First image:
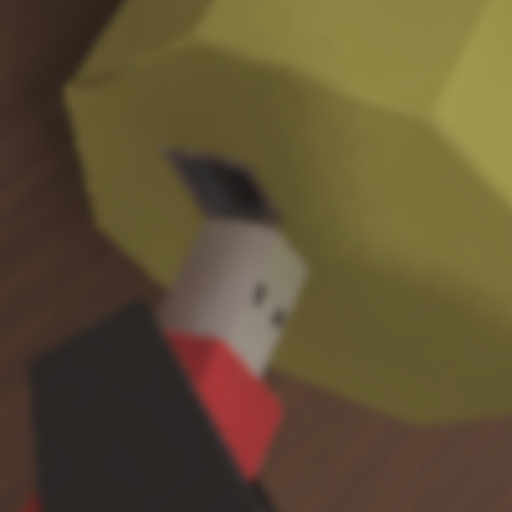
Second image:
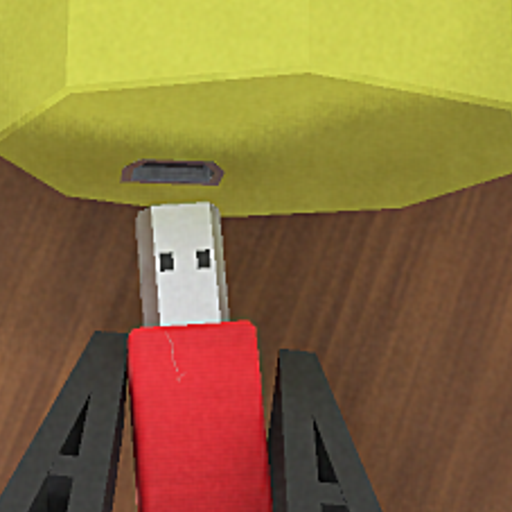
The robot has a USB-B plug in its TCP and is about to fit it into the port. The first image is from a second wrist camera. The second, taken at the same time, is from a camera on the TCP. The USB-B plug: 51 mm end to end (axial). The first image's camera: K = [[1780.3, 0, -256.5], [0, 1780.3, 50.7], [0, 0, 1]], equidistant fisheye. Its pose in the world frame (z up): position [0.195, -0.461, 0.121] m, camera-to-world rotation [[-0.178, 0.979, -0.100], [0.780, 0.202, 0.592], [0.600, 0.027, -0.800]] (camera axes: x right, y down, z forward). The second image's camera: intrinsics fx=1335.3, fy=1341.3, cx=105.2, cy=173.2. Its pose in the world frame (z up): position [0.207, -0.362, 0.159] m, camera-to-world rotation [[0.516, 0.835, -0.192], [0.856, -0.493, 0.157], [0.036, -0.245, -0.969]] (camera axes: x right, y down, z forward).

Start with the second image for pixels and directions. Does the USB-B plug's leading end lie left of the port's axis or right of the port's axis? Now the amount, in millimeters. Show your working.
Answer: Tip at (177, 210), port at (173, 172)
Gap along the axis ≈ 5.7 mm
Pushed straight in, it lands at (178, 154)
Its miss has a component of 5.1 px right
Scale that way ≈ 9.83 px/mm
Offset = 5.1 / 9.83 = 0.5 mm
Answer: right, 0.5 mm
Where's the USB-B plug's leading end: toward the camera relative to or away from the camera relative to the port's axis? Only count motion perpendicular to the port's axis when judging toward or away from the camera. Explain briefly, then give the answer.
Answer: The second image: tip at (177, 210), port at (173, 172)
The first image: tip at (260, 246), port at (225, 190)
Let g be the gap along the axis, d the offset away from the second image's camera, and s the offset to the right in the second image
s ≈ 0.5 mm
In the second image it looks 3.8 mm out along the axis: 0.97 g + 0.25 d = 3.8
In the first image it looks 5.1 mm across the axis (right is positive): -0.66 d + 0.75 s = 5.1
Solving: g = 5.8 mm, d = -7.2 mm
Answer: toward
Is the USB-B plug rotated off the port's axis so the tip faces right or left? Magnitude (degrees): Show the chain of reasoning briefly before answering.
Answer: Tip at (177, 210)
20 mm back along its center line: (195, 417)
If it were straight, that would be at (174, 418)
The difference has a component of 20.8 px right
At about 10.61 px/mm, that's 20.8 / 10.61 = 2.0 mm
Its tail end leans asin(2.0 / 20) = 6° that way, so its tip points left
Answer: left, 6°
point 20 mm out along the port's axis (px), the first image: (117, 367)
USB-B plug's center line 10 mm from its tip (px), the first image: (213, 345)
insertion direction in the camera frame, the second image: [0.03, -0.97, 0.25]
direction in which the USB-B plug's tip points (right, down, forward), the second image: [-0.07, -0.96, 0.26]
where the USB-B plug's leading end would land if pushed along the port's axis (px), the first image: (289, 196)
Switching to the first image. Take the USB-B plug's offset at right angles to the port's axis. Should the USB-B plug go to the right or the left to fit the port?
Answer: It should go to the left.
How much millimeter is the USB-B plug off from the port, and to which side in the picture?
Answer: 5.2 mm to the right
